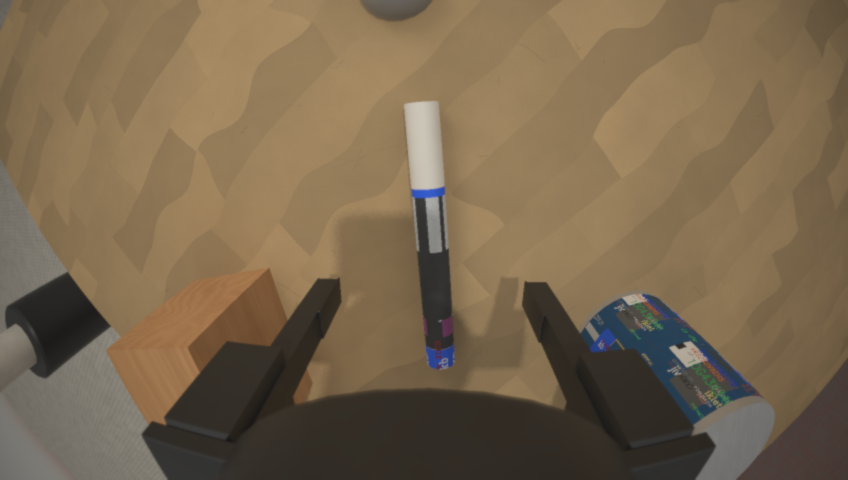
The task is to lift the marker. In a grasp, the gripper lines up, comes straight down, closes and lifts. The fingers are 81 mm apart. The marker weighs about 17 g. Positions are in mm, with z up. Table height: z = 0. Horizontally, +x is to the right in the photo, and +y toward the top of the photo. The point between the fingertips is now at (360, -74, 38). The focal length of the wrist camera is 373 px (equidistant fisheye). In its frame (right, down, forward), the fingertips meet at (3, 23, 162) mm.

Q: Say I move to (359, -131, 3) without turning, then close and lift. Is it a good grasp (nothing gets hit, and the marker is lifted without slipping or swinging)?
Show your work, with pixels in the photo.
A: Open fingertips: (360, 350) and (497, 353)
Their height above the table: 3 mm
Way in: clear.
The fingers overlap it by 13 mm from their tips.
Width at the pads: 15 mm
Once gripped, the pads press on it head-on.
Weight: about 17 g
Center of mass: (432, 245), 68 mm horizontally from the middle of where it's gripped
The pads can hold that.
Answer: Yes.

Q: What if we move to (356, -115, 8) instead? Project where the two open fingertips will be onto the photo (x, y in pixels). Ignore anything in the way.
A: (352, 333) and (497, 336)

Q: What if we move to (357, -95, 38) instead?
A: (338, 330) and (511, 334)

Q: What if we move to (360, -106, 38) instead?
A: (347, 350) and (515, 353)

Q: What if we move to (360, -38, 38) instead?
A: (334, 211) and (530, 214)

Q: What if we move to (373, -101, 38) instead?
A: (371, 342) and (541, 342)

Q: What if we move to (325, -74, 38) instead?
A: (268, 286) and (443, 293)
